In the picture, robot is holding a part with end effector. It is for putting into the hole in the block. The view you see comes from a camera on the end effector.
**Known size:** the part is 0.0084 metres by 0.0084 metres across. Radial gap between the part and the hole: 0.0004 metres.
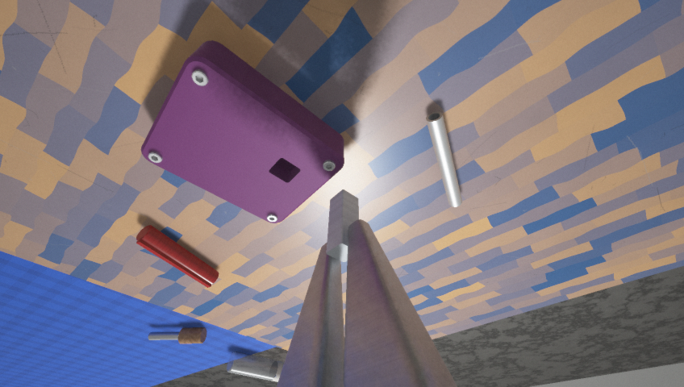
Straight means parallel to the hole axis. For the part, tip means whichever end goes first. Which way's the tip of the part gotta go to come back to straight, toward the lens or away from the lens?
Away
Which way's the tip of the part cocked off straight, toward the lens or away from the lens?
Toward
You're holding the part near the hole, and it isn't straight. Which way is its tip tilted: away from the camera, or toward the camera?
toward
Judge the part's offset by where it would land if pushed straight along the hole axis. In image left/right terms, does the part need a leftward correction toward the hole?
Yes
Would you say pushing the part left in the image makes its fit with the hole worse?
No
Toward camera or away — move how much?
8 mm toward the camera.
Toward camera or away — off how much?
8 mm away from the camera.
